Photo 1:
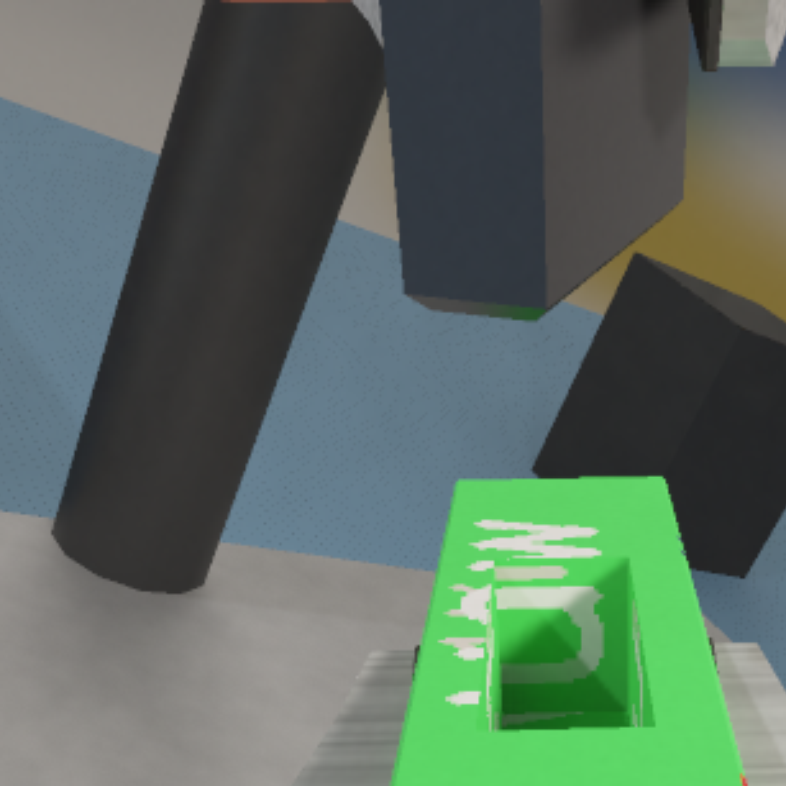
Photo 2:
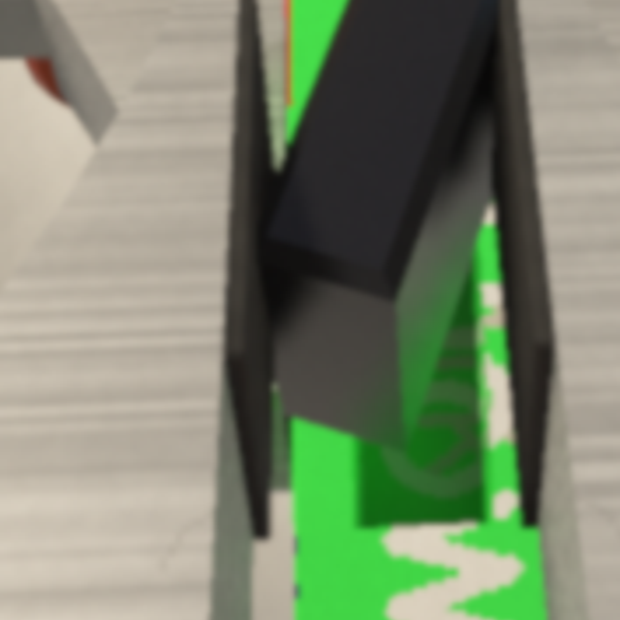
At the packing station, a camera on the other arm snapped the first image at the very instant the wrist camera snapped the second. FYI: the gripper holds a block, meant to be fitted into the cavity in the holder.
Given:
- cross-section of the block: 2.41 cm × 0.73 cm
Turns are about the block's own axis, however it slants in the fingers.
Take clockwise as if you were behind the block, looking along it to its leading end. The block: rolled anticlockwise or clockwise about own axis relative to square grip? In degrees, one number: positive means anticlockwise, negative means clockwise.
-20
